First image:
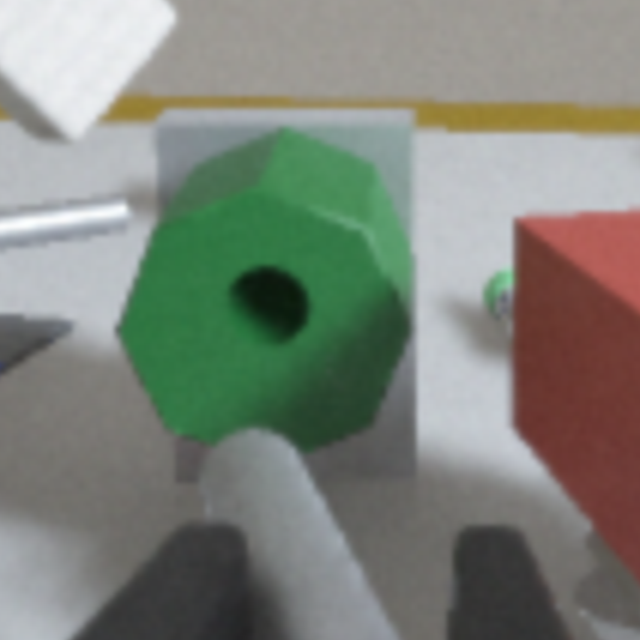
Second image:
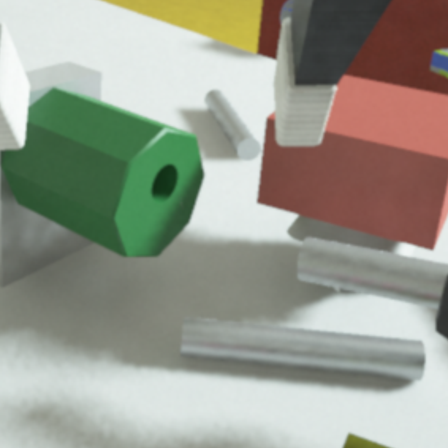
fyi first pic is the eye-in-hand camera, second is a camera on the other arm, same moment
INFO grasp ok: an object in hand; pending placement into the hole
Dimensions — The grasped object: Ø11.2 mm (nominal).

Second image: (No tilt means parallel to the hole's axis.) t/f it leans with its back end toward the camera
false
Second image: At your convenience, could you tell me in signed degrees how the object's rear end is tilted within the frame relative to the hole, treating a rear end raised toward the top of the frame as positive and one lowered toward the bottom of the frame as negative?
+12°
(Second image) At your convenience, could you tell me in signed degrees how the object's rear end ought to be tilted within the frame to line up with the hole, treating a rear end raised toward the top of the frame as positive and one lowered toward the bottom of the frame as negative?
-12°
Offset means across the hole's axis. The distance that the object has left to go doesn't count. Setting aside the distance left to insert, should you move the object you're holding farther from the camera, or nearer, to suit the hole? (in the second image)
Nearer
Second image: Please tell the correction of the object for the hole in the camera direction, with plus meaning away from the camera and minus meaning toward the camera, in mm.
-5 mm
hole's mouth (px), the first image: (267, 306)
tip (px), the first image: (251, 479)
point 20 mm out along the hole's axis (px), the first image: (253, 352)
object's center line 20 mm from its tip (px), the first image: (277, 540)
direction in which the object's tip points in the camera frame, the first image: [-0.26, -0.20, 0.94]
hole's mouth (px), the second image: (164, 183)
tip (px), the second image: (304, 258)
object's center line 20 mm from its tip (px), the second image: (381, 274)
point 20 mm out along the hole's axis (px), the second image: (221, 206)
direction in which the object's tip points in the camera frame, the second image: [-0.90, -0.13, 0.41]
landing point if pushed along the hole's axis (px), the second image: (168, 200)
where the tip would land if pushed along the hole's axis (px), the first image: (283, 347)
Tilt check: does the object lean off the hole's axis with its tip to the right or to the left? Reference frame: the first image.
left
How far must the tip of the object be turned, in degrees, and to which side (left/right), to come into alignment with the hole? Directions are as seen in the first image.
11 degrees, right
